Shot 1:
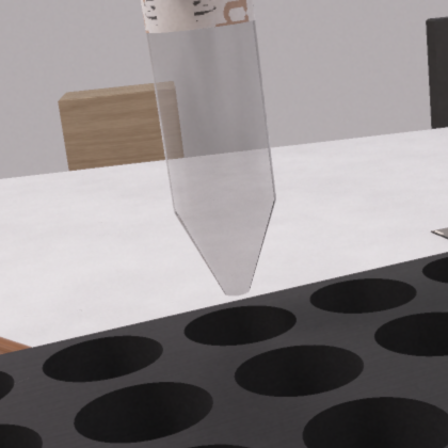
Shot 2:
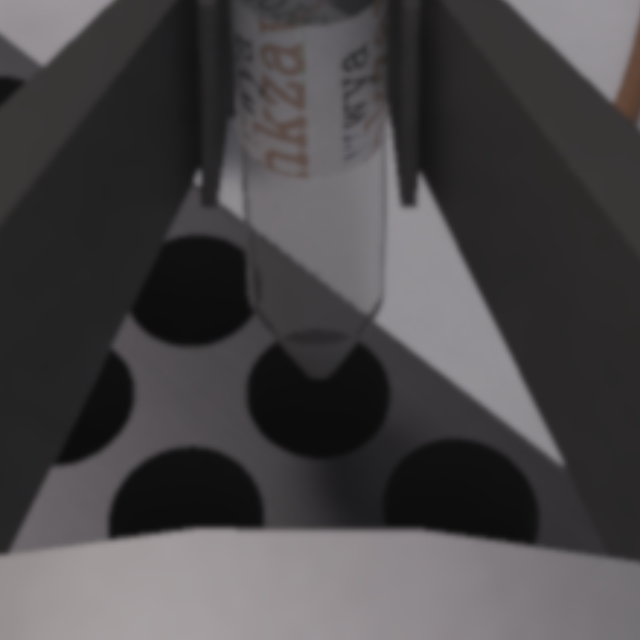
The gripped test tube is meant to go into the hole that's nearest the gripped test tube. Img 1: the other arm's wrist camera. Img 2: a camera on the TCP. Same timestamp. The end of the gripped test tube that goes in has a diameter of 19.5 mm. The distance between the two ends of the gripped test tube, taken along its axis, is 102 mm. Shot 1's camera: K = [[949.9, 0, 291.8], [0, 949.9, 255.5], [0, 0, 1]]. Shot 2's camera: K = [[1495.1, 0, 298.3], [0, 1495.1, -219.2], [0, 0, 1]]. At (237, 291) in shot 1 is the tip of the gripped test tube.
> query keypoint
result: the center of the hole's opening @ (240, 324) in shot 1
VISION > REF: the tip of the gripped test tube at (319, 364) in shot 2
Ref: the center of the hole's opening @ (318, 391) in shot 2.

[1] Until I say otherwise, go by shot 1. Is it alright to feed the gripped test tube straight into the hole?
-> Yes. It's lined up and straight, so push it straight in.
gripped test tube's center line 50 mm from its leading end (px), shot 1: (200, 27)
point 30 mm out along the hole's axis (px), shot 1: (222, 173)
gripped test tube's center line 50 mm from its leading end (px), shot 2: (312, 122)
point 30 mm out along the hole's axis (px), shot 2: (319, 260)
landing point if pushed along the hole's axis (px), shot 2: (319, 391)
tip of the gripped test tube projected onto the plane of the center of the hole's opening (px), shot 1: (240, 324)
